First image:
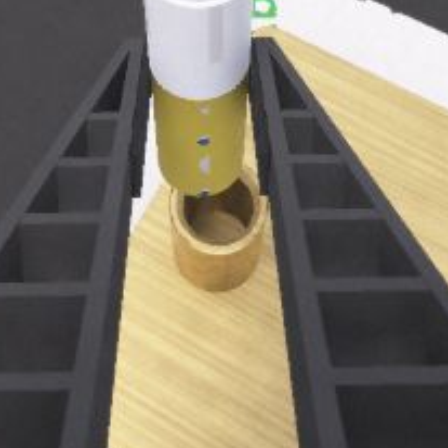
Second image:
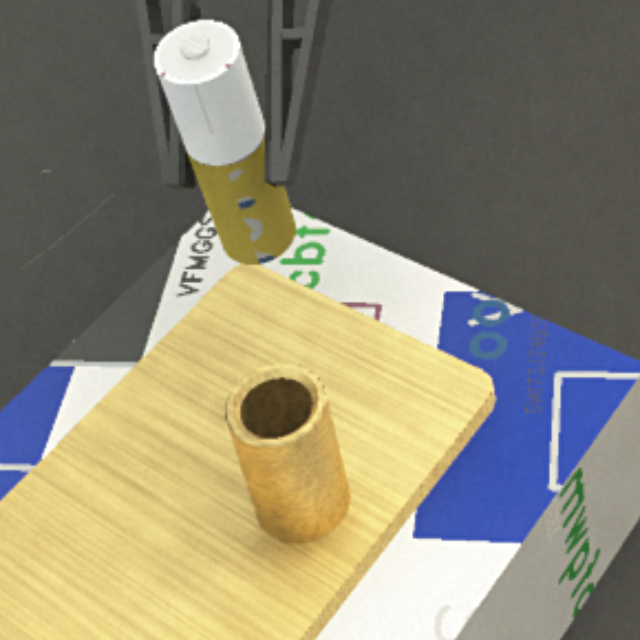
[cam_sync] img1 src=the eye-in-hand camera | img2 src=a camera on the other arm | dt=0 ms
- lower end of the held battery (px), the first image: (200, 157)
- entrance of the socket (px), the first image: (218, 203)
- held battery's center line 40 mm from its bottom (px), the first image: (198, 9)
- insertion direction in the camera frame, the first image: [-0.01, 0.53, 0.85]
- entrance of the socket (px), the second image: (275, 402)
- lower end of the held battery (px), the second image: (259, 234)
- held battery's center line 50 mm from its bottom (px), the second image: (196, 50)
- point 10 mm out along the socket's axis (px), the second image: (265, 370)
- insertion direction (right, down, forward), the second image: [0.16, 0.80, 0.58]
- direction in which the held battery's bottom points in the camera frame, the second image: [0.17, 0.71, 0.68]
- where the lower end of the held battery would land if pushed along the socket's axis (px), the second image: (297, 379)
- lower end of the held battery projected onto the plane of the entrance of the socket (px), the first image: (201, 232)

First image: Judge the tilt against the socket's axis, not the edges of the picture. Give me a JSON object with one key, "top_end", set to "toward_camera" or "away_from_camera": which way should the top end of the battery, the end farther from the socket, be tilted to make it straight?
{"top_end": "toward_camera"}

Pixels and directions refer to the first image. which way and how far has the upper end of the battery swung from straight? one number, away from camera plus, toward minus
+8°

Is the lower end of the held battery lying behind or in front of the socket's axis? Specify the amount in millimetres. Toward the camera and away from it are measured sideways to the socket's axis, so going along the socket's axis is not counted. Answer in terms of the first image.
in front, 6.0 mm

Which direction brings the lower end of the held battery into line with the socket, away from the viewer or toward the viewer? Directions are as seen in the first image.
away

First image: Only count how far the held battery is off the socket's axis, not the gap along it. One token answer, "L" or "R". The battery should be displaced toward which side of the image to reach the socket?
R

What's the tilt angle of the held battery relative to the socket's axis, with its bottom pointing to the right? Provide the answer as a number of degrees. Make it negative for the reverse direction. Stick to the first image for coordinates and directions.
0

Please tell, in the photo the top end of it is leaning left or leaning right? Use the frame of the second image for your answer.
left
